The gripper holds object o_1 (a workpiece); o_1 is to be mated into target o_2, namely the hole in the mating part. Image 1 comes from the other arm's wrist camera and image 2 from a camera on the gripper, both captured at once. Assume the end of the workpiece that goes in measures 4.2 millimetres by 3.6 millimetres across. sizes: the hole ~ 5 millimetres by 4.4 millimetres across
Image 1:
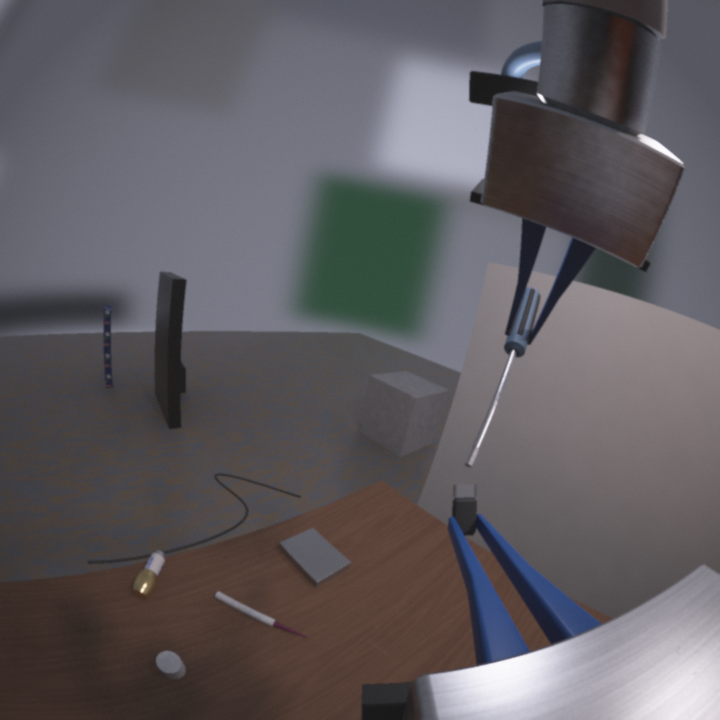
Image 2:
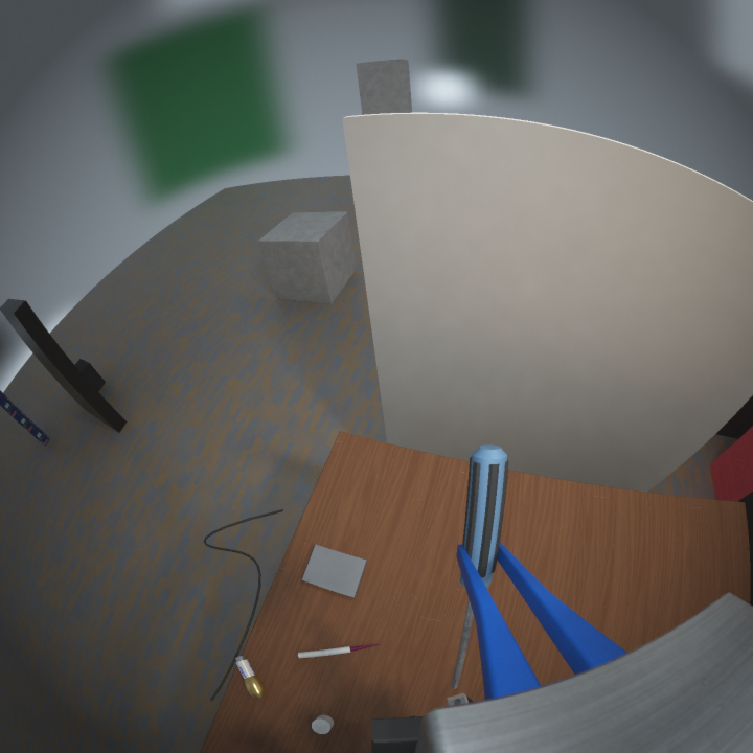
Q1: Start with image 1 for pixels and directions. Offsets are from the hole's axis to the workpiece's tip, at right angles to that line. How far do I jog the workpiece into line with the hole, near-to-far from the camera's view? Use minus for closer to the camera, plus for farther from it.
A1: -8 mm

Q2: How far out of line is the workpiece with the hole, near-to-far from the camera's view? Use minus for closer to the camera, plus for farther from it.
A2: +8 mm

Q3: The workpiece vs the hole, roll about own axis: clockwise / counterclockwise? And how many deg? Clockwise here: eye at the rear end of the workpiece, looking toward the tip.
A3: Hard to tell from this view: somewhere between 15° clockwise and 25° counterclockwise. I'd look again from closer, or from another side.

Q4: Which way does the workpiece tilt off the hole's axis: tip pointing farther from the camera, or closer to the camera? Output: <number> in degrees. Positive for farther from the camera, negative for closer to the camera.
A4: -20

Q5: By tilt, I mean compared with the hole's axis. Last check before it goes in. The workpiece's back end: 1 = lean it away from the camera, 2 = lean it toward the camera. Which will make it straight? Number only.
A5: 2

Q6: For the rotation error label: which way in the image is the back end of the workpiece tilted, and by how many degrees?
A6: Right, 23°

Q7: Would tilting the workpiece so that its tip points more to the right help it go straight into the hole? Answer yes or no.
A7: yes
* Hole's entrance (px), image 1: (465, 484)
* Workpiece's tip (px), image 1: (468, 465)
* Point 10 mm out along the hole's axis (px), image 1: (465, 463)
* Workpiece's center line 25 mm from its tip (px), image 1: (486, 425)
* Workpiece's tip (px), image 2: (454, 686)
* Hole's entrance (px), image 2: (456, 702)
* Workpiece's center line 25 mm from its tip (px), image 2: (460, 661)
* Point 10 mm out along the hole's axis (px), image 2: (452, 698)
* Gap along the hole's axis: 9 mm
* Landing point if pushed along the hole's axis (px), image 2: (458, 690)
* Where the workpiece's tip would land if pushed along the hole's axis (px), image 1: (467, 484)
